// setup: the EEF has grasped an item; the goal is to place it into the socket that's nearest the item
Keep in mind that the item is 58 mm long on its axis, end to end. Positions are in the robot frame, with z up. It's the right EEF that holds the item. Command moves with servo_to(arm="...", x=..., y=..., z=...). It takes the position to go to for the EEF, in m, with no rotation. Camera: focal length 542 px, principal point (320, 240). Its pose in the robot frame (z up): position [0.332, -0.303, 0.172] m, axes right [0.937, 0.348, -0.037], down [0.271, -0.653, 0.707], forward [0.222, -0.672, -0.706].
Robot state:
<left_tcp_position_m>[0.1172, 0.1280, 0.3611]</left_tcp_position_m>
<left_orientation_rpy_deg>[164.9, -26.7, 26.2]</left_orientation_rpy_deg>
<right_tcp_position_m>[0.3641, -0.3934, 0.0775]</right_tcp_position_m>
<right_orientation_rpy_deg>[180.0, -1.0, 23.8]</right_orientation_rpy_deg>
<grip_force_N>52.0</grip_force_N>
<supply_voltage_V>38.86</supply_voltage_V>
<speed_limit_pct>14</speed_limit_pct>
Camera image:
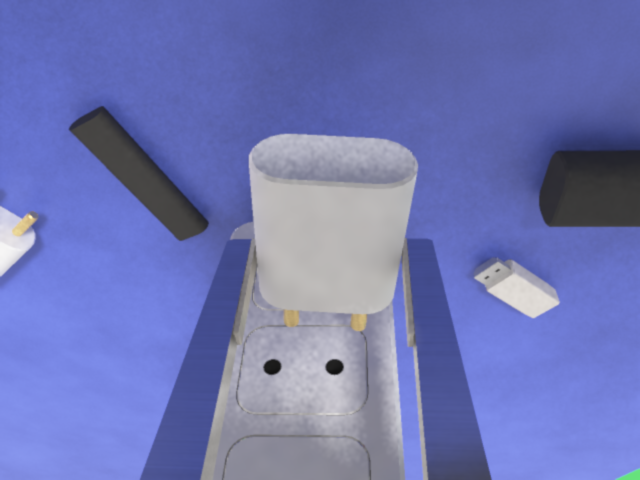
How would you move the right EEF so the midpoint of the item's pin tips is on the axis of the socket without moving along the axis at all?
servo_to(arm="right", x=0.3574, y=-0.3964, z=0.0807)
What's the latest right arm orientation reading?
[180.0, -1.0, 23.8]
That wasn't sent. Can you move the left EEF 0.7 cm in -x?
servo_to(arm="left", x=0.1102, y=0.1280, z=0.3611)
